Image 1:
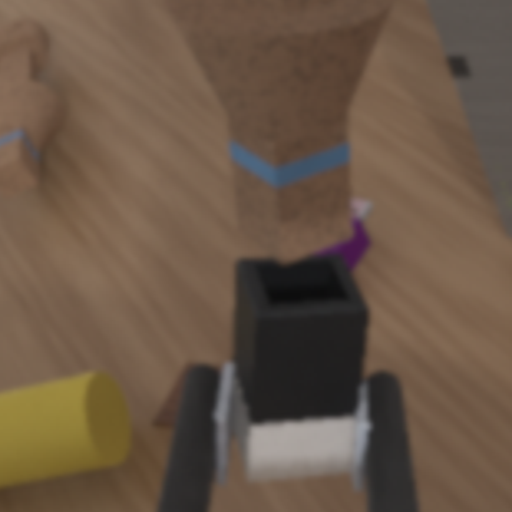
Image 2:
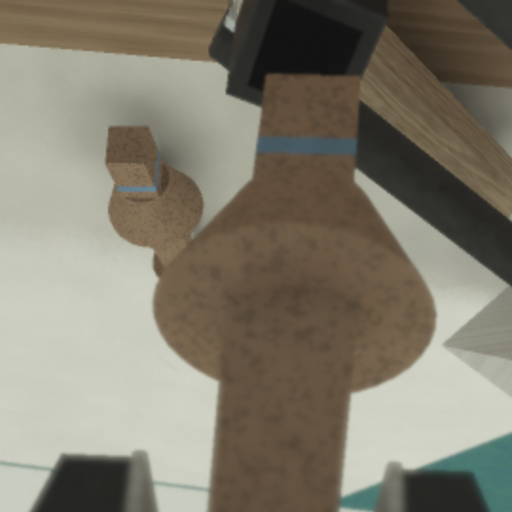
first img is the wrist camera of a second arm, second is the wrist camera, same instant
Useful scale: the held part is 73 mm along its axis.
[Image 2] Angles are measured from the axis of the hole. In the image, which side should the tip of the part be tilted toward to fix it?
Left

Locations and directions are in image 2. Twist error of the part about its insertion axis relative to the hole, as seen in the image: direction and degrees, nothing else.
counterclockwise 21°

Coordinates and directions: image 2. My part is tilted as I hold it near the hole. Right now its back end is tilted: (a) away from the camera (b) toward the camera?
a

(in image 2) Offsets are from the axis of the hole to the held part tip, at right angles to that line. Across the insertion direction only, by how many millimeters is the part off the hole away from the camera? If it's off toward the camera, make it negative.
+2 mm

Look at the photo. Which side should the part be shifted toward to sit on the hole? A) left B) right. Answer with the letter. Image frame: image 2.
A

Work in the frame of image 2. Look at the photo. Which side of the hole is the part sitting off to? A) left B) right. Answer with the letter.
B

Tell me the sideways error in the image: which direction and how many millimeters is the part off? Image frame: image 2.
Right, 1 mm
